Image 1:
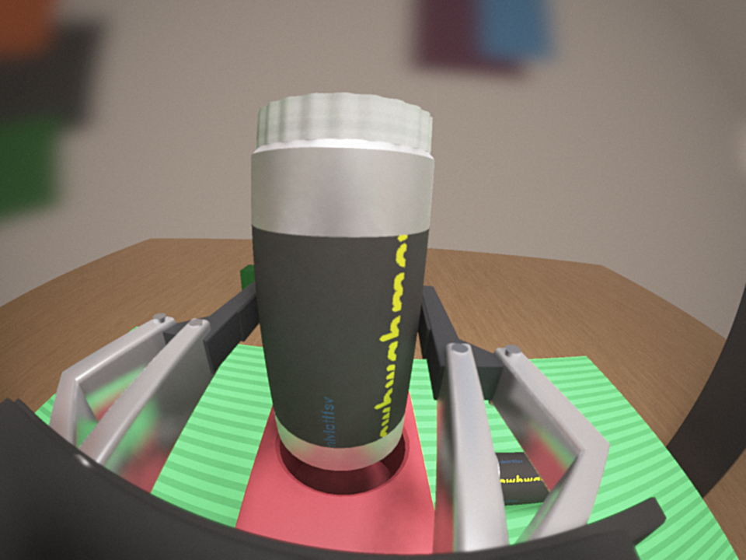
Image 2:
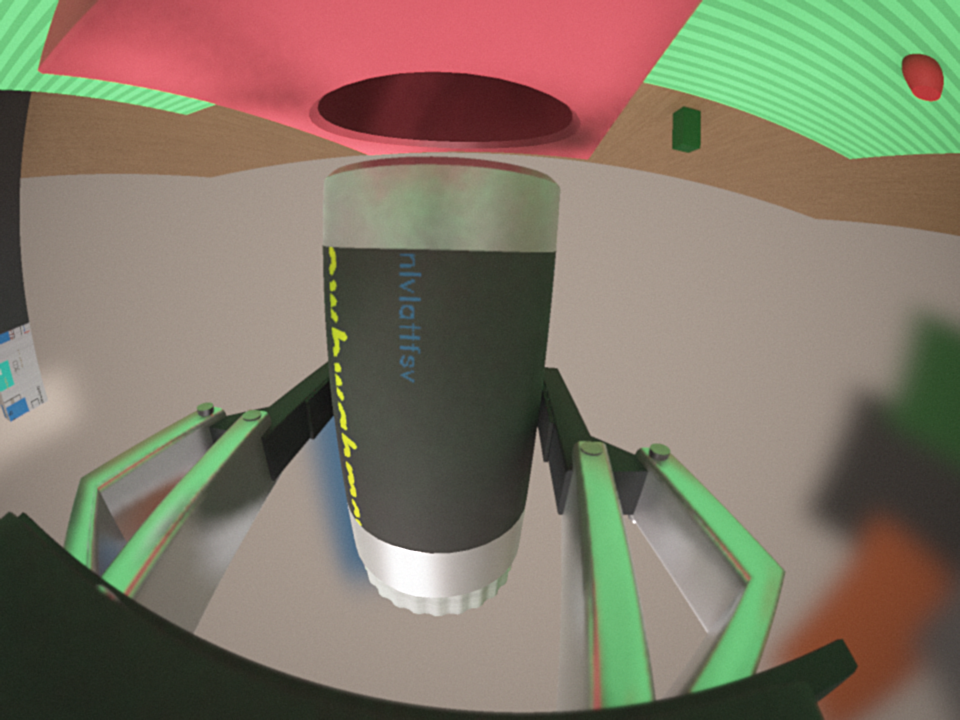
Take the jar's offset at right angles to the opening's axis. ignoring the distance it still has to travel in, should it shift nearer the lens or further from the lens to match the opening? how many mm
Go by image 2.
further from the lens, 1.9 mm
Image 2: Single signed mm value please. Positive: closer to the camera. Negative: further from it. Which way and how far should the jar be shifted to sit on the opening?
-1.9
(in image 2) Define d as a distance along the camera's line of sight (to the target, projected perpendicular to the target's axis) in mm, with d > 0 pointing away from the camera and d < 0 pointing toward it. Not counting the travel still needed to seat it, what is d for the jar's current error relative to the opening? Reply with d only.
-1.9
